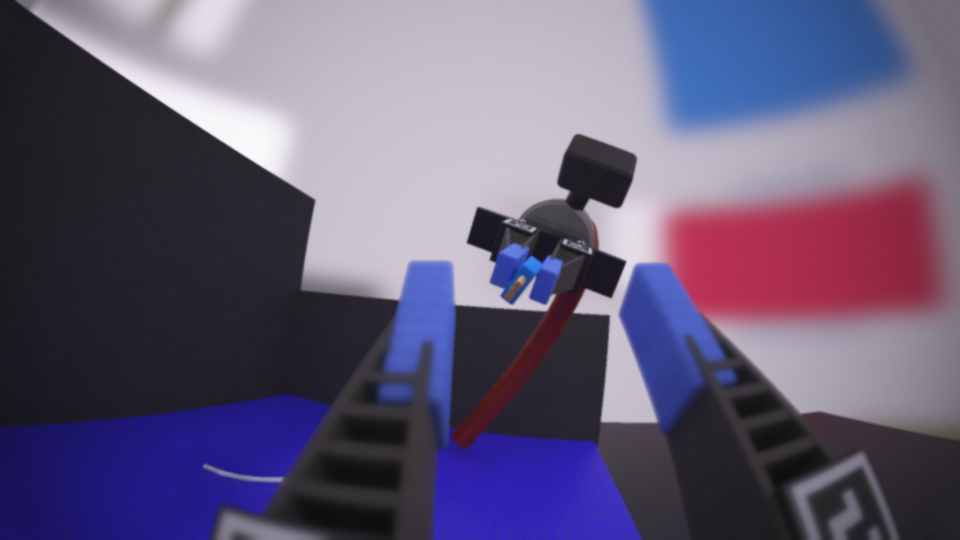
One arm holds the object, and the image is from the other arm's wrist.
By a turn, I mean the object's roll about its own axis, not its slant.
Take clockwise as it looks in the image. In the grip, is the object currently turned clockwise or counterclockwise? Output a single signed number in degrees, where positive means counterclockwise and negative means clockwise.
-17
